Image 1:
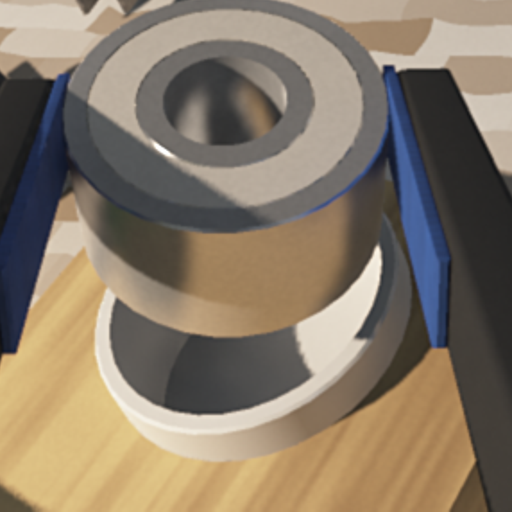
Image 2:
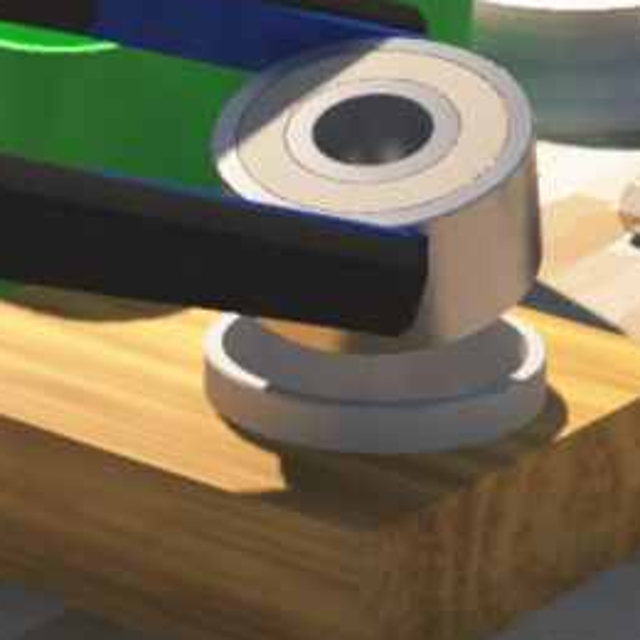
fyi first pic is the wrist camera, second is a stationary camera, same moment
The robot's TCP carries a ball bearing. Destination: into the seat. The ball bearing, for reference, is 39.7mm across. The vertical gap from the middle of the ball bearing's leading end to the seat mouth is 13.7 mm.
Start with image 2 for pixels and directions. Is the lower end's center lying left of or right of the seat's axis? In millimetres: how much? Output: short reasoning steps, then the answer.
Lower end at (387, 253), seat at (376, 343)
Gap along the axis ≈ 13.7 mm
Pushed straight in, it lands at (385, 354)
Its miss has a component of 8.8 px right
Scale that way ≈ 7.77 px/mm
Offset = 8.8 / 7.77 = 1.1 mm
Final answer: 1.1 mm right
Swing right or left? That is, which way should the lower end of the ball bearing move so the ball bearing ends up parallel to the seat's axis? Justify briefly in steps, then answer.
Lower end at (387, 253)
10 mm back along its center line: (380, 191)
If it were straight, that would be at (389, 178)
The difference has a component of 9.3 px left
At about 8.03 px/mm, that's 9.3 / 8.03 = 1.2 mm
Its top leans asin(1.2 / 10) = 7° that way, so its lower end points right
Final answer: Left
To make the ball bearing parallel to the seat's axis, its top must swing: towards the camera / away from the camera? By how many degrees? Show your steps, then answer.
If it were straight, the ball bearing would be seen about 71° from end-on
It's seen about 52° from end-on
Its top leans 71 - 52 = 19° towards the camera, so its lower end points away from the camera
Final answer: 19 deg away
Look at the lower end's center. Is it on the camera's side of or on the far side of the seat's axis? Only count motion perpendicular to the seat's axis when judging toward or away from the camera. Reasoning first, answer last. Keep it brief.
Image 2: lower end at (387, 253), seat at (376, 343)
Image 1: lower end at (230, 204), seat at (241, 285)
Let g be the gap along the axis, d the offset away from image 2's camera, and s the offset to the right in image 2
s ≈ 1.1 mm
In image 2 it looks 11.5 mm out along the axis: 0.93 g + 0.36 d = 11.5
In image 1 it looks 3.9 mm across the axis (right is positive): -0.93 d + 0.37 s = 3.9
Solving: g = 13.8 mm, d = -3.8 mm
Final answer: Camera's side
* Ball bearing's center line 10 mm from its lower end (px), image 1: (227, 152)
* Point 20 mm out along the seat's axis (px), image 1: (185, 184)
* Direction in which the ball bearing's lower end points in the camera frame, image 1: [0.05, 0.78, 0.63]
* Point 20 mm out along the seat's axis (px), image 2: (380, 196)
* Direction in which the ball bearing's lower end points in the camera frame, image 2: [0.01, 0.72, 0.69]
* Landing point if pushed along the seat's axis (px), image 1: (266, 273)
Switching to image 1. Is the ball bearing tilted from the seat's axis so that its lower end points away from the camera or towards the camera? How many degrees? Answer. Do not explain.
13 deg away
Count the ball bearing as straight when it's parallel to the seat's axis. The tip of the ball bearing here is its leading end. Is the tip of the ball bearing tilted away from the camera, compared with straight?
Yes
